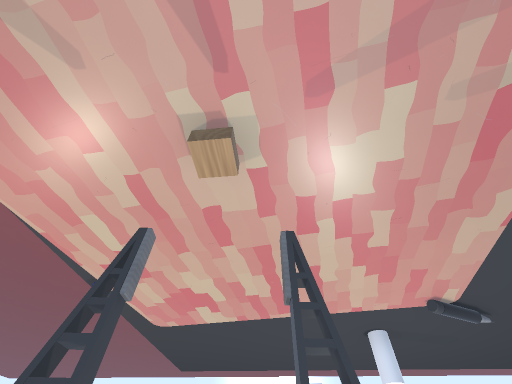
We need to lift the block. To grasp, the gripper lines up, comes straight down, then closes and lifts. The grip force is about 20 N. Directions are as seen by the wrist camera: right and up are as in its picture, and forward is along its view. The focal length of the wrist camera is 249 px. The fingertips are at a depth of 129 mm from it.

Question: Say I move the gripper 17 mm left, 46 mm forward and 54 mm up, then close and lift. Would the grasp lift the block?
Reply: Yes.

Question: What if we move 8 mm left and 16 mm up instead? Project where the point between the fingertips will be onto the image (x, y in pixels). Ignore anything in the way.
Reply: (202, 202)

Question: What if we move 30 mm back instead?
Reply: (205, 246)

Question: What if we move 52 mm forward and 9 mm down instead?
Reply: (228, 233)

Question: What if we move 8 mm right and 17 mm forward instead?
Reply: (235, 229)
